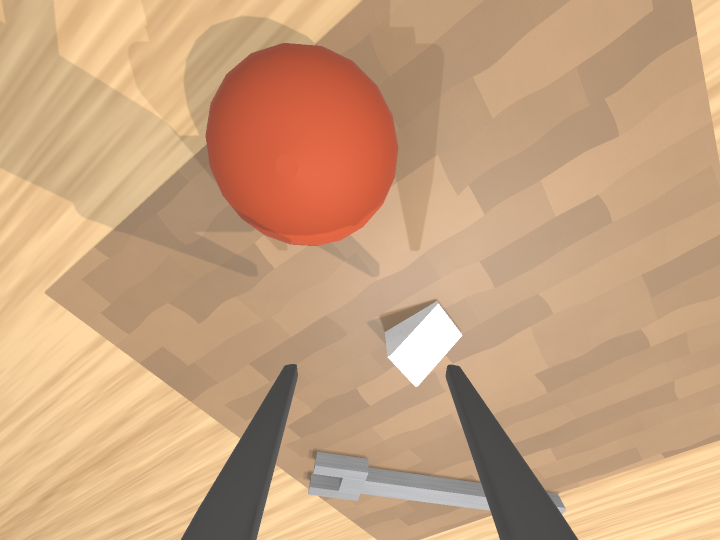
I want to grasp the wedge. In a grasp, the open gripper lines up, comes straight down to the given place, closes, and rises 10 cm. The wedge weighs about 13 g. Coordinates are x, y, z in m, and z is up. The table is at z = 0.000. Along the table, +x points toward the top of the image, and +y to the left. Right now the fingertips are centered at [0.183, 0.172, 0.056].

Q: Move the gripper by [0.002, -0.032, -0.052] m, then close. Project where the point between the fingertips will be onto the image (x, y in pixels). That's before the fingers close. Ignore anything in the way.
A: [425, 301]

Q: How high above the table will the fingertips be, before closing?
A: 0.004 m

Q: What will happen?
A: The fingers miss it, and close on air.
